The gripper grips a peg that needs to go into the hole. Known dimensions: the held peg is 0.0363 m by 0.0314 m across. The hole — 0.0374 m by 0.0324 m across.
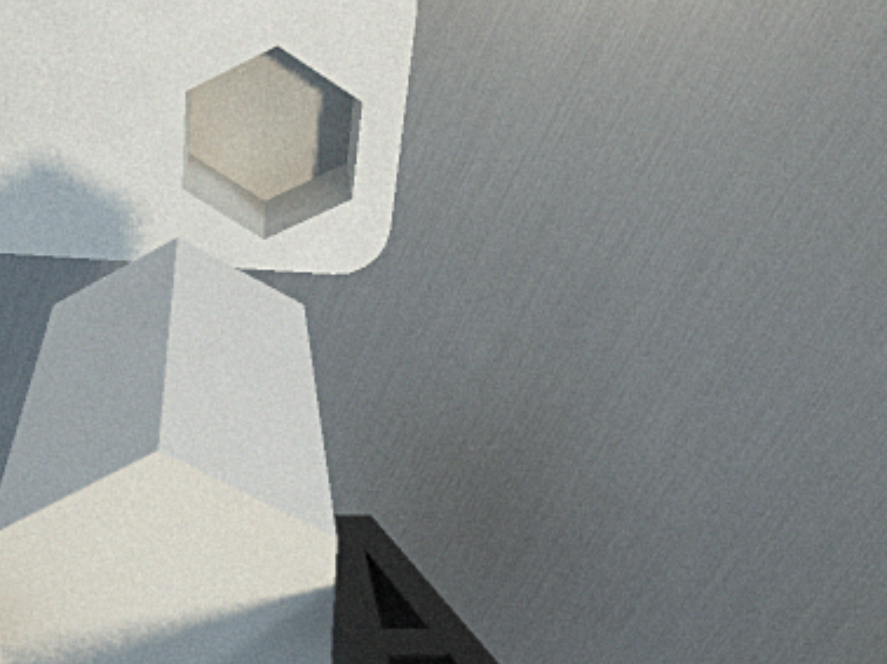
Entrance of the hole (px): [270, 146]
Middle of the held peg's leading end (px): [179, 369]
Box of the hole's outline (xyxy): [182, 51, 361, 234]
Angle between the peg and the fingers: 0°
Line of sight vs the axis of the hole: 18°
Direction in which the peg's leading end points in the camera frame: [0.00, -0.45, 0.89]
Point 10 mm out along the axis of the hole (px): [270, 163]
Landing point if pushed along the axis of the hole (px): [211, 160]
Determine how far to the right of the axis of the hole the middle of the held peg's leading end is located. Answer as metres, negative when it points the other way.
-0.011
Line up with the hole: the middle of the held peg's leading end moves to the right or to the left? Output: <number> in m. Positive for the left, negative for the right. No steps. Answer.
-0.011
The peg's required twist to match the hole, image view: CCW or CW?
CW
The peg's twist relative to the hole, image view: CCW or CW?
CCW
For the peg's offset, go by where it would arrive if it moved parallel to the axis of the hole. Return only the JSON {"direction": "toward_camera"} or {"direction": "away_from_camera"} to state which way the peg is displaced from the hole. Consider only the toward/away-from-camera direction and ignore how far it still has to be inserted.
{"direction": "away_from_camera"}
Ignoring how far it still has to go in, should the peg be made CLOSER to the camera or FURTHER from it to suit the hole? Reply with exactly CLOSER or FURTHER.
CLOSER
